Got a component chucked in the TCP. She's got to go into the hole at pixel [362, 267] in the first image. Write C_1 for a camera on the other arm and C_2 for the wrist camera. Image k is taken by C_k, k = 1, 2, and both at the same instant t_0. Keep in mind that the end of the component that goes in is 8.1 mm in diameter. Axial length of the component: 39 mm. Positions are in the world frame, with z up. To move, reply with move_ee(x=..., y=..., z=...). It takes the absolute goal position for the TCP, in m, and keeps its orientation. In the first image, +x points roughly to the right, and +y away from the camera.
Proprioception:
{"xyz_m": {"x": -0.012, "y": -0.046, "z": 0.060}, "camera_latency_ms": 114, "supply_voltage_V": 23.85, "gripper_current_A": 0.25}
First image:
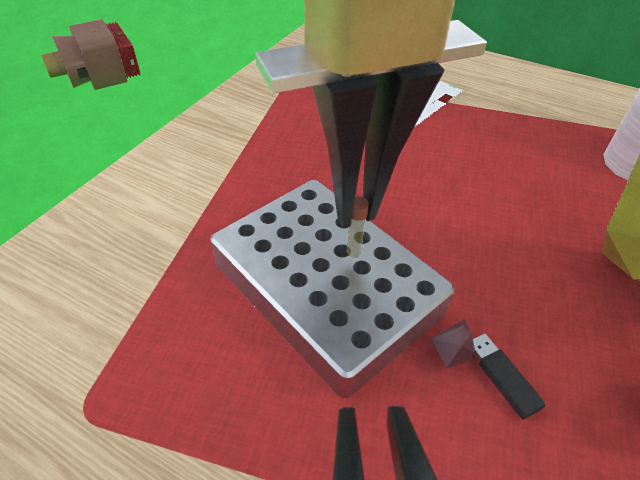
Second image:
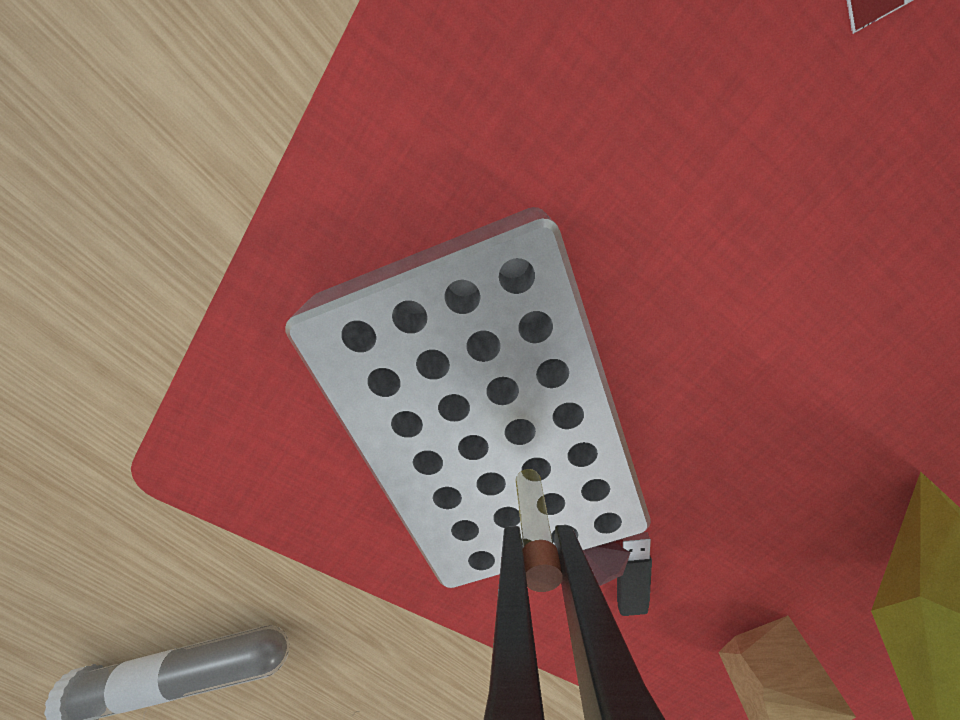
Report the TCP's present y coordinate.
-0.046
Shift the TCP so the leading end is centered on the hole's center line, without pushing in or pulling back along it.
move_ee(x=-0.007, y=-0.048, z=0.060)
